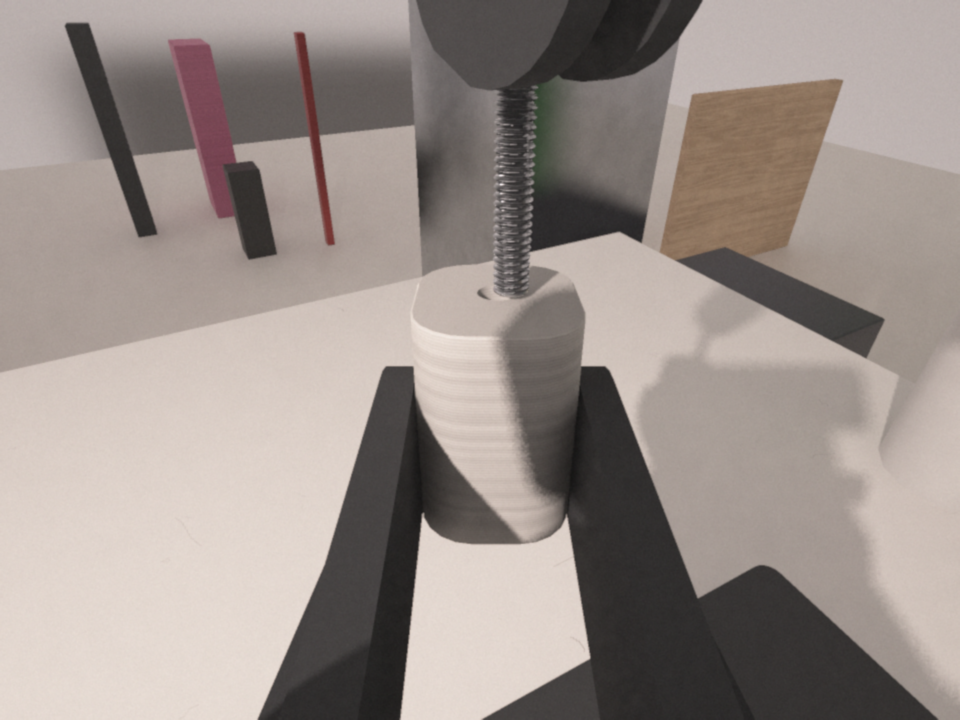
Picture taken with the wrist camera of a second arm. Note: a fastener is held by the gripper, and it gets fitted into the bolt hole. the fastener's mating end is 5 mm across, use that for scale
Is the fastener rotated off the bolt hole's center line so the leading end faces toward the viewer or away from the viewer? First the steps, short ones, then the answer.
If it were straight, the fastener would be seen about 69° from end-on
It's seen about 66° from end-on
Its tail end leans 69 - 66 = 3° toward the viewer, so its leading end points away from the viewer
So: away
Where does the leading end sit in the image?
(510,290)
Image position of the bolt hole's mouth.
(497,292)
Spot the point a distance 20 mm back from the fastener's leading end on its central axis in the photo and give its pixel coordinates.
(515,134)
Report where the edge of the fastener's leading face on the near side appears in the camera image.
(510,298)
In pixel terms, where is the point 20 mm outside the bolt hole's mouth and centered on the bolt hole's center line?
(499,139)
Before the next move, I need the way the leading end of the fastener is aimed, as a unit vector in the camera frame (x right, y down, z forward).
[0.00, 0.86, 0.52]
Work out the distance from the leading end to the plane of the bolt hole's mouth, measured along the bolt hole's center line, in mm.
0.8 mm
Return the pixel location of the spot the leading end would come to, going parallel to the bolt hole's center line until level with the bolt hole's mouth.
(510,296)
